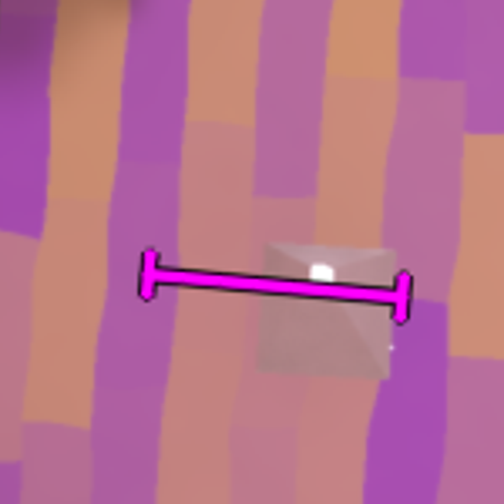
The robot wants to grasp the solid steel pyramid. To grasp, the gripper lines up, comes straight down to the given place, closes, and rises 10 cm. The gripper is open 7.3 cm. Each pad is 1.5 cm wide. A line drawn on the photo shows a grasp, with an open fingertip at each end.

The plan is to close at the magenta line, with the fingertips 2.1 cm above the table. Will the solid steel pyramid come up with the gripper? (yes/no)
yes
